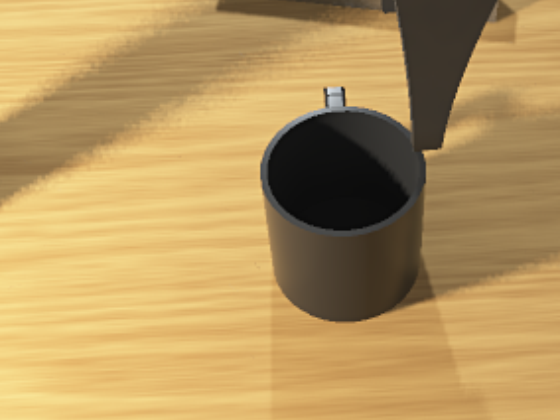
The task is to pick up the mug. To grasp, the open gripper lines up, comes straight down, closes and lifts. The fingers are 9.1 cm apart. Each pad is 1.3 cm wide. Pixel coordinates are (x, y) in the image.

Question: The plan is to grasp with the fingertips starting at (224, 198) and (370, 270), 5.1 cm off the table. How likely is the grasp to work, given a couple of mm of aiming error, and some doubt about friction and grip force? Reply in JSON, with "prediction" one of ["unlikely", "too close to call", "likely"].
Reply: {"prediction": "unlikely"}
